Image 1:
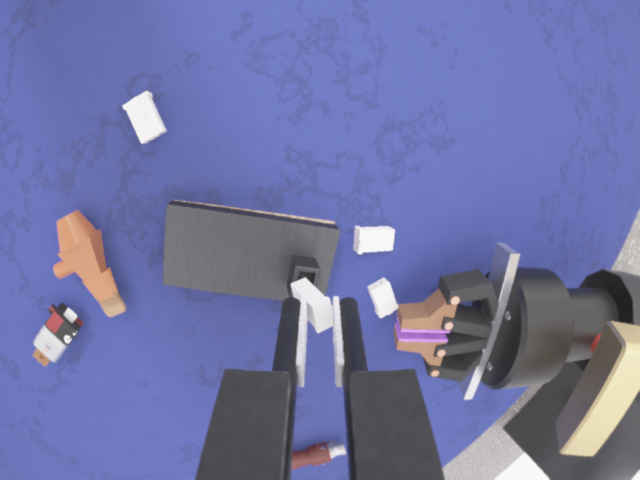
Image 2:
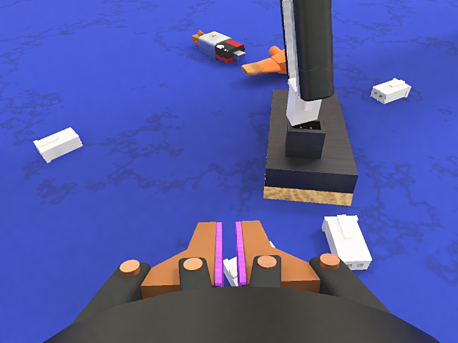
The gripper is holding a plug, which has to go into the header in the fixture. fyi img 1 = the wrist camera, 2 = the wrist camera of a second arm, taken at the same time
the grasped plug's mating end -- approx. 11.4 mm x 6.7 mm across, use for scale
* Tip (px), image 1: [300, 291]
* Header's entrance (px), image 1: [305, 284]
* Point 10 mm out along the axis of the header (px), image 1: [309, 295]
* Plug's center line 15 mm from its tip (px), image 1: [317, 309]
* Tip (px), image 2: [301, 117]
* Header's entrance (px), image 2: [306, 124]
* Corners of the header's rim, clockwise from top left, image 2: [292, 119], [320, 121], [321, 130], [292, 128]
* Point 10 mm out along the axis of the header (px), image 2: [309, 103]
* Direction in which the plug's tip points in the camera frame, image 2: [0.07, 0.54, 0.84]
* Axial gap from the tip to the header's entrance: 2.2 mm
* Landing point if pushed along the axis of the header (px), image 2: [300, 122]
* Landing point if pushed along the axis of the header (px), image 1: [299, 289]
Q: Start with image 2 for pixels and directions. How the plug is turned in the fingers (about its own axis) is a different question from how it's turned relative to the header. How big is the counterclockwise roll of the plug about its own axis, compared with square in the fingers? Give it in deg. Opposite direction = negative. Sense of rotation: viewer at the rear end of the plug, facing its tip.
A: +10
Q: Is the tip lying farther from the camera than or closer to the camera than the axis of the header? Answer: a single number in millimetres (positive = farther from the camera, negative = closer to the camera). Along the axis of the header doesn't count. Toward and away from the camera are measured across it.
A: +1.7
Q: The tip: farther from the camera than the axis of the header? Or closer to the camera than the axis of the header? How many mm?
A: 1.7 mm farther
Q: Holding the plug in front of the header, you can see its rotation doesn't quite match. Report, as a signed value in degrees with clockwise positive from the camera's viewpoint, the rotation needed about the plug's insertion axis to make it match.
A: +23 degrees
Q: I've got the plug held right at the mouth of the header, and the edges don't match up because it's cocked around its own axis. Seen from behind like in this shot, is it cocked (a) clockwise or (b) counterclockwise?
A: b
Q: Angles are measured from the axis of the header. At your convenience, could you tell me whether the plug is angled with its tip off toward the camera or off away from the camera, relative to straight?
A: Away
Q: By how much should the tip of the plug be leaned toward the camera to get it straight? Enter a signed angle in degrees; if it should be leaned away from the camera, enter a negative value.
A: 18°
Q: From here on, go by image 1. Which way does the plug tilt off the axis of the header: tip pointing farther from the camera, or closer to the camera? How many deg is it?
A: 9° closer
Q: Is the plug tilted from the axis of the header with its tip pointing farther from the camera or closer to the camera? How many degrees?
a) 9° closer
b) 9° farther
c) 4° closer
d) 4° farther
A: a
